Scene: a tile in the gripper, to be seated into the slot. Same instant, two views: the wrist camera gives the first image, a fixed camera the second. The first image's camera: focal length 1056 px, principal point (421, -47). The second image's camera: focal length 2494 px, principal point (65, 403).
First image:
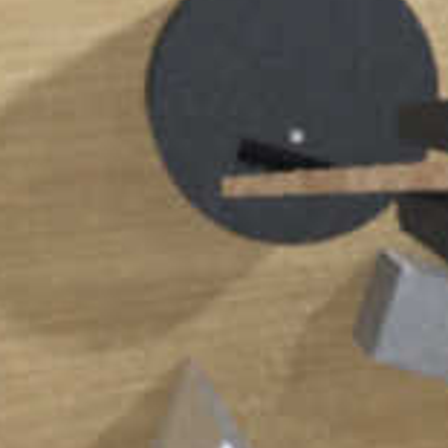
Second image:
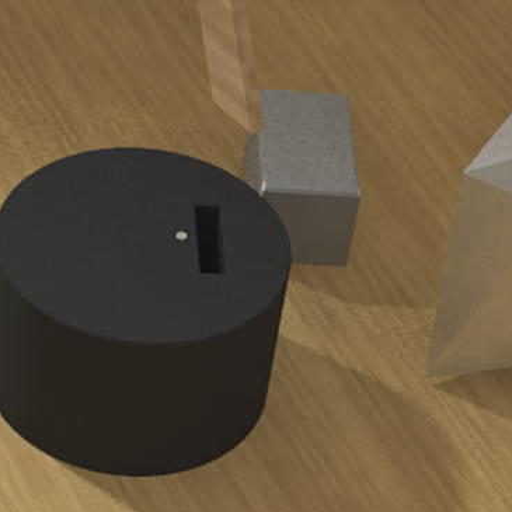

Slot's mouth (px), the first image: (286, 164)
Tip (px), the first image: (273, 183)
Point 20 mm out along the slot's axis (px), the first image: (304, 179)
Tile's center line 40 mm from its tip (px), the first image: (409, 175)
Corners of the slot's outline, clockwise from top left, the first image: (242, 137), (338, 166), (330, 190), (234, 162)
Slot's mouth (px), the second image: (210, 238)
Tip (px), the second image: (238, 115)
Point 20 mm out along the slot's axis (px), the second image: (222, 157)
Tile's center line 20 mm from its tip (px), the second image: (223, 13)
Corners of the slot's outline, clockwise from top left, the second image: (194, 204), (219, 205), (226, 273), (200, 272)
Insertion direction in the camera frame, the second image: [-0.07, 0.71, 0.70]
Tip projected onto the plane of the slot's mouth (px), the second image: (215, 266)
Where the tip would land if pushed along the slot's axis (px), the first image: (246, 154)

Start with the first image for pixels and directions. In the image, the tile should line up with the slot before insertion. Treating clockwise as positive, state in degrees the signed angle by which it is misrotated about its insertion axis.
-19.1°

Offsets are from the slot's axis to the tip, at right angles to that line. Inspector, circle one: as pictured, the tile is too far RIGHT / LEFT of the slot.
Left

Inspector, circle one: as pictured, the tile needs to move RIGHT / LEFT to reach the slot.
Right

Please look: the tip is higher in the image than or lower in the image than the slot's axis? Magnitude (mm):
Higher, 2.2 mm

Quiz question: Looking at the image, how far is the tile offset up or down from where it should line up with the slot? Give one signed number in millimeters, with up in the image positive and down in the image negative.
+2.2 mm

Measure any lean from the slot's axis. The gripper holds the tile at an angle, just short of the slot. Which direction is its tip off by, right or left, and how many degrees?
Left, 17.8 degrees

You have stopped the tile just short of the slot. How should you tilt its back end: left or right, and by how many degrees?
Left, 17.8°

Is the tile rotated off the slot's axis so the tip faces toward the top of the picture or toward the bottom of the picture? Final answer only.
Down

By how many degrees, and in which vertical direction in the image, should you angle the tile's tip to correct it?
8.7° up
